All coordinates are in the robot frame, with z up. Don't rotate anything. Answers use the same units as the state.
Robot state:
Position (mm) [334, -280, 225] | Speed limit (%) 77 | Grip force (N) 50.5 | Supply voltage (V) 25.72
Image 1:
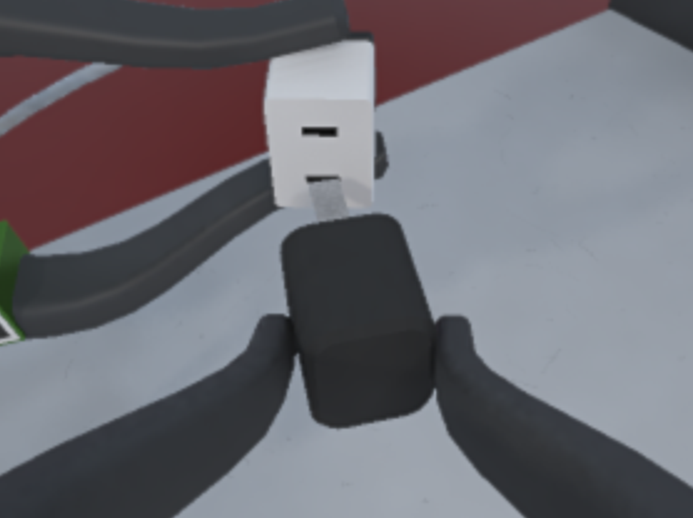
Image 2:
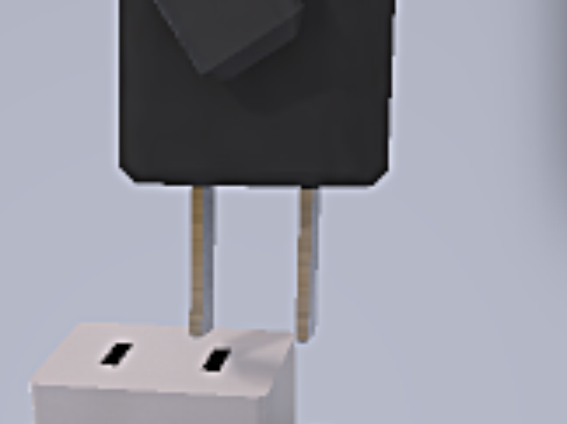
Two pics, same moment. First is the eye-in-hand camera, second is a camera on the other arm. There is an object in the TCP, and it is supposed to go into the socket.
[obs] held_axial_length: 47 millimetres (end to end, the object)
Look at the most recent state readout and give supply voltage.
25.72 V

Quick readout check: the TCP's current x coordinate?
334

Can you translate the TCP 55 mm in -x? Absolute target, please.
[279, -280, 225]
